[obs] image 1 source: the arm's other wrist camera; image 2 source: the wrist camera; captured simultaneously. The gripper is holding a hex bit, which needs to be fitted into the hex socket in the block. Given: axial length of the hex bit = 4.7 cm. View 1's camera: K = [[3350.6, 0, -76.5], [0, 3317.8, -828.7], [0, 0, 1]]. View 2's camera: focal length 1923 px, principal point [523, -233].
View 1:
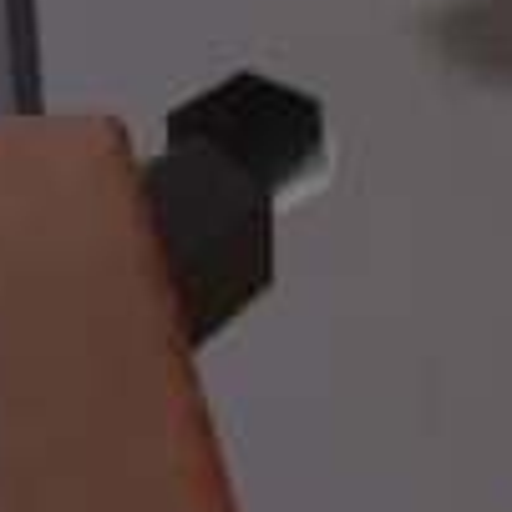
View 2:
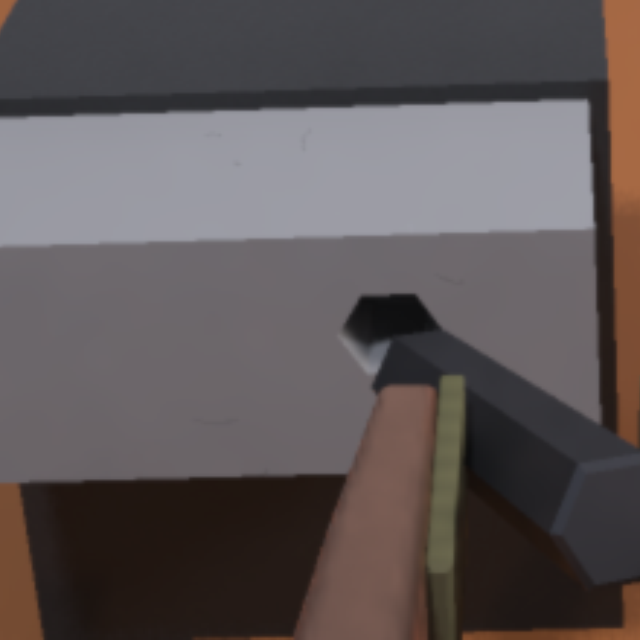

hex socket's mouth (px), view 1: [249, 149]
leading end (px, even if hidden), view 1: [202, 222]
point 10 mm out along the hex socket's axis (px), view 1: [268, 273]
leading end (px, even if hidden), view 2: [420, 378]
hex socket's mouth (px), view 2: [391, 334]
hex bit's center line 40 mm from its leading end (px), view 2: [581, 495]
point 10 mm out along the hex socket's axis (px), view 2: [382, 407]
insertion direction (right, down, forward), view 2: [0.01, -0.33, 0.94]
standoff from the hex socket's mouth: 10.3 mm
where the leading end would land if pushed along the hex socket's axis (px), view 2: [427, 304]
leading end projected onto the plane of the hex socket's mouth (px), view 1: [187, 97]
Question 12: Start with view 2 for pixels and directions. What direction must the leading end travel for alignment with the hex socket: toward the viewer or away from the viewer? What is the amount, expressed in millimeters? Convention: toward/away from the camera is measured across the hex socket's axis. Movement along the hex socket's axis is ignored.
away, 3.5 mm
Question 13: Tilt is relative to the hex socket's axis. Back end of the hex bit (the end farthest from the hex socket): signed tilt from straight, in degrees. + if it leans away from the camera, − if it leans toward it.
-28.1°
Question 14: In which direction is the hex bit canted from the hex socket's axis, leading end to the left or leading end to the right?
left
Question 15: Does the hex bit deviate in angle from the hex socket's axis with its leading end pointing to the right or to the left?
left
